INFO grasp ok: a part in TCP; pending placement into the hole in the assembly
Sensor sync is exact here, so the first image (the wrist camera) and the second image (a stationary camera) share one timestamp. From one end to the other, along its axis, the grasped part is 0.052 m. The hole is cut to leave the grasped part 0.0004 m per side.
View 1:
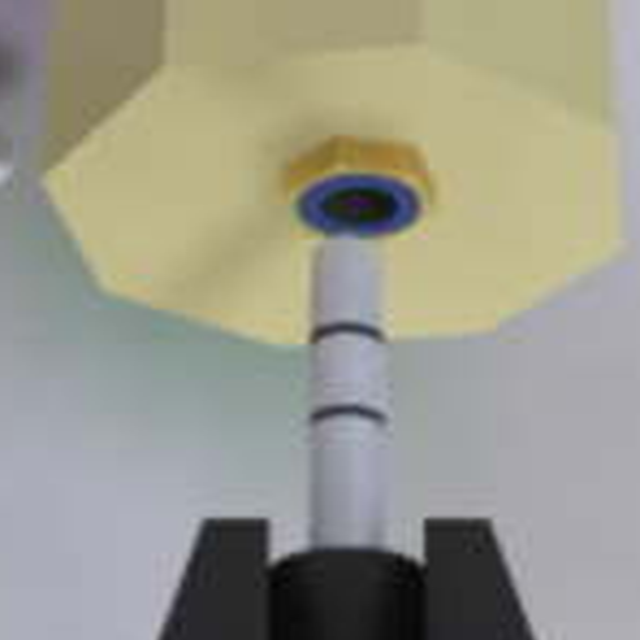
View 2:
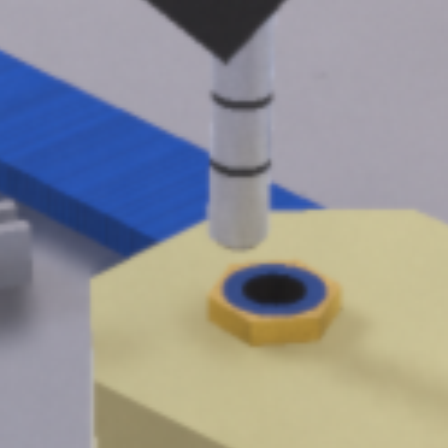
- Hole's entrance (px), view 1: [359, 206]
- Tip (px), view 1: [347, 245]
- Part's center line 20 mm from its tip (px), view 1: [346, 459]
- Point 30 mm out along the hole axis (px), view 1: [360, 518]
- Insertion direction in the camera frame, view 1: [0.00, -0.92, 0.38]
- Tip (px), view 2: [237, 240]
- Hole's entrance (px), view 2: [274, 290]
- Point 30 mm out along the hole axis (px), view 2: [281, 27]
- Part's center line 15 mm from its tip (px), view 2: [241, 109]
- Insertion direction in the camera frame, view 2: [-0.02, 0.77, 0.64]
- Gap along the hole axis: 6 mm
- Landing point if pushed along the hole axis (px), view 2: [237, 292]
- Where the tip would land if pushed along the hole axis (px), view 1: [347, 183]
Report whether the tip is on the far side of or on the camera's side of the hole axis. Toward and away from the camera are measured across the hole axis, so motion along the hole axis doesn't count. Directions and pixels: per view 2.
Camera's side
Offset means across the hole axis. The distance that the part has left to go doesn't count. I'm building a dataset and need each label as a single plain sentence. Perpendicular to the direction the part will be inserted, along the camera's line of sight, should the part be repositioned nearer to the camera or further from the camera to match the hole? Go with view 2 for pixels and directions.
It should be repositioned further from the camera.
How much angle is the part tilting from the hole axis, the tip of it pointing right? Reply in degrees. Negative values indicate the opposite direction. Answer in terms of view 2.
-0.6
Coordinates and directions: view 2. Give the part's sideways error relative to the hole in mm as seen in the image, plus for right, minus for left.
-4 mm
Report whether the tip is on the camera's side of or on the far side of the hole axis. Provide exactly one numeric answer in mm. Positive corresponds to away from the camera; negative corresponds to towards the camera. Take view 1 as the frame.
-4
